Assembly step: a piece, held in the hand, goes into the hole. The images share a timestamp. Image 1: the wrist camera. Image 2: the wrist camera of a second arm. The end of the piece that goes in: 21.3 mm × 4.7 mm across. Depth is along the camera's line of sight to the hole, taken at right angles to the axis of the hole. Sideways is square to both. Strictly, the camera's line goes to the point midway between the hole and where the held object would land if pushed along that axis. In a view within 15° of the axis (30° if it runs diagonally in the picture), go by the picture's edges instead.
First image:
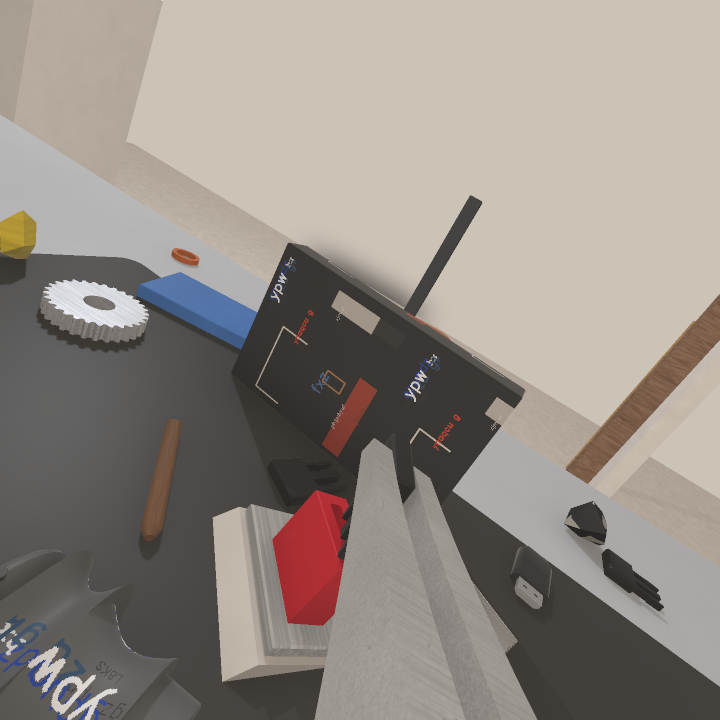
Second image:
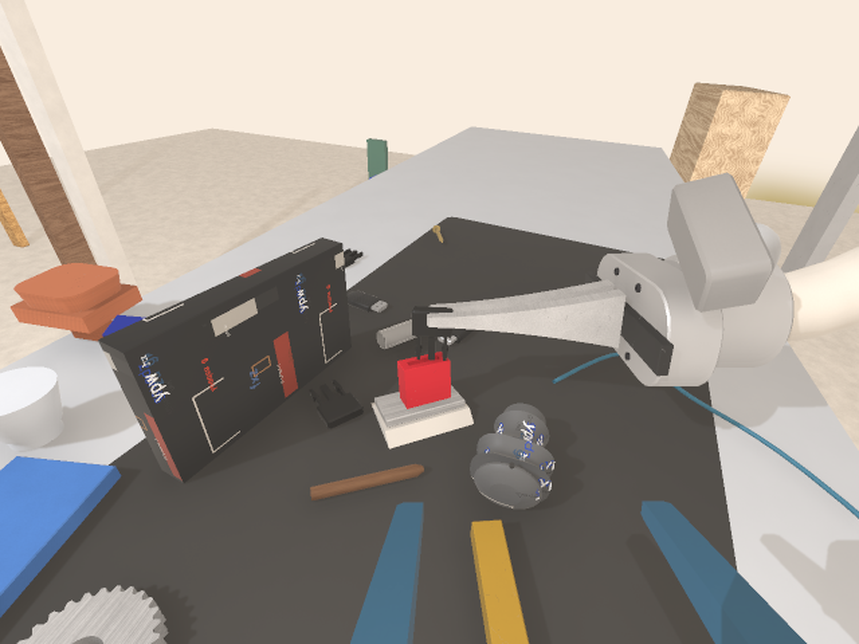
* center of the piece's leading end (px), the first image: (346, 537)
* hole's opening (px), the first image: (344, 529)
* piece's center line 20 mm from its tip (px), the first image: (376, 495)
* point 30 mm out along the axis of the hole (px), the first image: (399, 470)
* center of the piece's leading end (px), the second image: (431, 358)
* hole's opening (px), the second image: (423, 360)
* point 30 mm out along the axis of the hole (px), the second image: (421, 318)
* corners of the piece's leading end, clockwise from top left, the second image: (417, 355), (446, 356), (446, 361), (416, 359)
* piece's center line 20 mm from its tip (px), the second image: (432, 332)
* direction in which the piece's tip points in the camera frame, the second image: [-0.04, 0.85, 0.52]
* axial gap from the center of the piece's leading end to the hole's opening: 1.6 mm
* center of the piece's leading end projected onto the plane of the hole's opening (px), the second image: (431, 360)
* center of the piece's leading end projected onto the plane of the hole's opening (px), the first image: (343, 540)
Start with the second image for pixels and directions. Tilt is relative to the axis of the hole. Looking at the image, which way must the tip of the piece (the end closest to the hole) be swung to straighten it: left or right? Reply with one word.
right
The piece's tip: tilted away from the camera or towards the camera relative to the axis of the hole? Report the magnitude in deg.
9 degrees away
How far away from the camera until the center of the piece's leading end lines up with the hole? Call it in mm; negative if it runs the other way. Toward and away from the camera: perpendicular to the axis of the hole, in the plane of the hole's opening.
+0.5
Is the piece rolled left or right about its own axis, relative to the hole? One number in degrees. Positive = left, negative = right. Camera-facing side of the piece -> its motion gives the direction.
+25
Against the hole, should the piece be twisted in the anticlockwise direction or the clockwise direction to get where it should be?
anticlockwise
